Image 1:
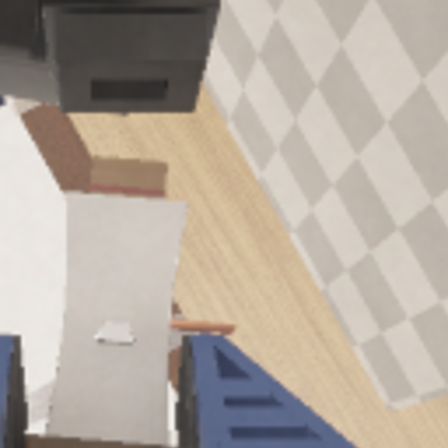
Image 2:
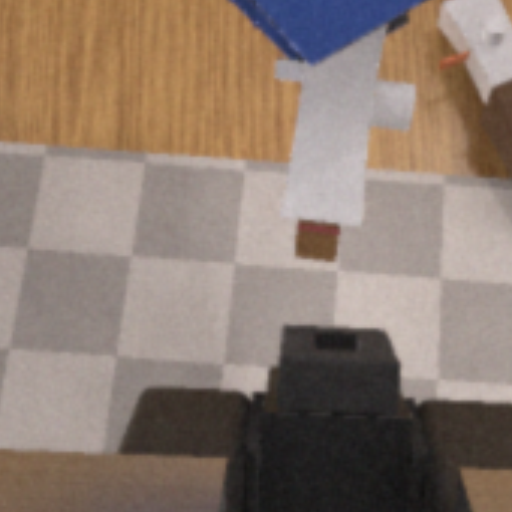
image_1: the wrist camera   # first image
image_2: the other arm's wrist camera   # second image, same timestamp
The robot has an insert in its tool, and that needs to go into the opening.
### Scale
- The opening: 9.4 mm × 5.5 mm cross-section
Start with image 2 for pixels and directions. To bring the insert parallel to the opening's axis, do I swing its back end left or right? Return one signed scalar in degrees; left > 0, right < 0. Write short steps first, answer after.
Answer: Tip at [314, 252]
20 mm back along its center line: [337, 82]
If it were straight, that would be at [323, 81]
The difference has a component of 13.6 px right
At about 8.7 px/mm, that's 13.6 / 8.7 = 1.6 mm
Its back end leans asin(1.6 / 20) = 5° that way, so its tip points left
So: 5
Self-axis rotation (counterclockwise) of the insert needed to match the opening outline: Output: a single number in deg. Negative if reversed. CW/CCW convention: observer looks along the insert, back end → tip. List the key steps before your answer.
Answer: Across its tip, its midline runs from [295, 249] to [333, 254]
Matched to the opening, that would run from [295, 249] to [333, 254]
So it's rolled about 0°
So: 0
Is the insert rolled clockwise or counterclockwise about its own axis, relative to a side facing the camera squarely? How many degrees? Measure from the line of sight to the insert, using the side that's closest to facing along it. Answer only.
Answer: Counterclockwise, 2 degrees
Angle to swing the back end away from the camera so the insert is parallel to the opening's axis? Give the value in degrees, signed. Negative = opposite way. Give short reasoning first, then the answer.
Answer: If it were straight, the insert would be seen about 83° from end-on
It's seen about 78° from end-on
Its back end leans 83 - 78 = 5° closer to the camera, so its tip points farther from the camera
So: 5
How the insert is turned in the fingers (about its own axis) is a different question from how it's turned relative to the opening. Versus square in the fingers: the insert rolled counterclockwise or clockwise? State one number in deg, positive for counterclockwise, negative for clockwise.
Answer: 0
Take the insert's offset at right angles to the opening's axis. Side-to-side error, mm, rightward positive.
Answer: -3.4 mm
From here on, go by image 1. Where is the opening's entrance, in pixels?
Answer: [129, 90]
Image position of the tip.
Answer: [130, 164]
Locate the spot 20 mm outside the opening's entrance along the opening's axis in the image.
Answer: [129, 249]
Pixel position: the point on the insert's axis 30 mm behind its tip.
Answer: [108, 419]
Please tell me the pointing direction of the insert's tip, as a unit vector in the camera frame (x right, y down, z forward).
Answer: [0.09, -0.99, 0.05]
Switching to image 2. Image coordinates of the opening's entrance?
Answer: [337, 341]
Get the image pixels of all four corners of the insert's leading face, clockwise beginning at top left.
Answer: [295, 242], [332, 247], [334, 262], [294, 257]
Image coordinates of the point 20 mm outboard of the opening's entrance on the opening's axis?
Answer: [347, 176]
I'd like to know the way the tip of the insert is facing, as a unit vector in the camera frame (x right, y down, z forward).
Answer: [-0.14, 0.96, 0.26]
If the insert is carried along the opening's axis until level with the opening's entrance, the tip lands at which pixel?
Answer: [309, 340]
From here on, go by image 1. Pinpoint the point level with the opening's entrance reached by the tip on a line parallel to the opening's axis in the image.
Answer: [129, 77]
